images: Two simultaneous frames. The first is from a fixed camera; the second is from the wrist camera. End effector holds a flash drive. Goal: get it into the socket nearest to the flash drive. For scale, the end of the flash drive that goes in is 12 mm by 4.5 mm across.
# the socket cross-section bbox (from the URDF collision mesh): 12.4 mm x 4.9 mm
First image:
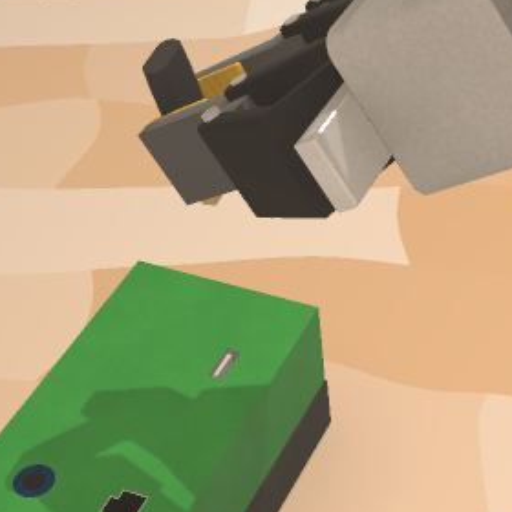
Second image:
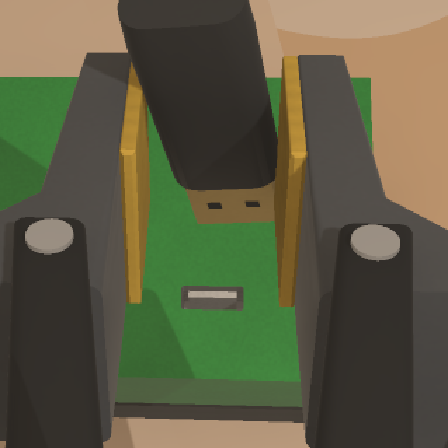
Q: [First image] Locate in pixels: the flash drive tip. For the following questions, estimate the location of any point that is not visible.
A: [218, 190]
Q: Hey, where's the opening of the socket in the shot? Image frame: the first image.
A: [224, 363]
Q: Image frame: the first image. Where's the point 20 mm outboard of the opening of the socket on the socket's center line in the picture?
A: [217, 315]
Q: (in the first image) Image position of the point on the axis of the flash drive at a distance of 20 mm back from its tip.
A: [195, 136]
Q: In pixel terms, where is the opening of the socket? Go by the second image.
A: [212, 297]
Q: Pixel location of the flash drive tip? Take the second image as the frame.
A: [239, 209]
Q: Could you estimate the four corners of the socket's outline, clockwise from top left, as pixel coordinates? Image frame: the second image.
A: [181, 285], [243, 286], [243, 310], [180, 309]
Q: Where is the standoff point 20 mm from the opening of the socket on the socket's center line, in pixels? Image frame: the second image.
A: [209, 270]
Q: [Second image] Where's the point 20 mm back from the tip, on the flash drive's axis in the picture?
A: [218, 137]
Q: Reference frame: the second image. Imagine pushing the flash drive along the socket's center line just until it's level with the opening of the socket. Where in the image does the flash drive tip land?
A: [239, 312]
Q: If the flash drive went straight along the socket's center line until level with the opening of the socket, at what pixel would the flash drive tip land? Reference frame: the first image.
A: [241, 354]
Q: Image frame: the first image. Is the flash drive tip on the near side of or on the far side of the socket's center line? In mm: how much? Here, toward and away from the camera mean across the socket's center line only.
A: 3 mm to the far side
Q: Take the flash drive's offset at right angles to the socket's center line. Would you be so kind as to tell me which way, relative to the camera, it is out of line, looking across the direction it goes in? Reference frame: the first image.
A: Away from the camera
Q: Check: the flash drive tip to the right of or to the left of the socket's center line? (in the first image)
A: Right
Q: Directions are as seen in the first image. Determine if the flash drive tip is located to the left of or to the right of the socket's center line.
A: Right
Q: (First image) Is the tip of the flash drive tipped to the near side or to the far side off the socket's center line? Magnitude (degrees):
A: 1° to the far side
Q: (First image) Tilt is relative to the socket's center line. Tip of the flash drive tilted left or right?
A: Right
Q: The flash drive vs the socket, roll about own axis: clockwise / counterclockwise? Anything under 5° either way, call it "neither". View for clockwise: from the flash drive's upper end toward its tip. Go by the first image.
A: neither
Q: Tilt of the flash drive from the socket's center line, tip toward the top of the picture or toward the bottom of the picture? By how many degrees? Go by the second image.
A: 9° down
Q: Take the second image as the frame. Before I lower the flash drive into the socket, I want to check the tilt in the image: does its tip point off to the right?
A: Yes
